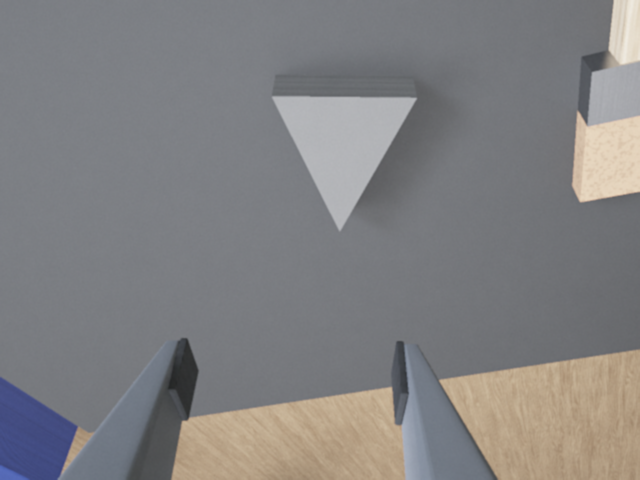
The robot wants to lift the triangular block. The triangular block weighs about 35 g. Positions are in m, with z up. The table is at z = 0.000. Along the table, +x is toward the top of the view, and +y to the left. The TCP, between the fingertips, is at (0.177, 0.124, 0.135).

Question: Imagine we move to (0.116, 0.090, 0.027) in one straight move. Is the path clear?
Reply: Yes.

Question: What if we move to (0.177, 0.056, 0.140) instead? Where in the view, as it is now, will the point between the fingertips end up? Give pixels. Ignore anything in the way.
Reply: (572, 379)

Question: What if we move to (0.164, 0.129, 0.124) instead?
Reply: (278, 349)

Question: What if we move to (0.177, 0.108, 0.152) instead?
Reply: (358, 425)

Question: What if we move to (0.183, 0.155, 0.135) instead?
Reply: (164, 339)

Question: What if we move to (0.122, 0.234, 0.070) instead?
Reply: (44, 285)

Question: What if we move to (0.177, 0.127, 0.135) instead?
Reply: (280, 355)
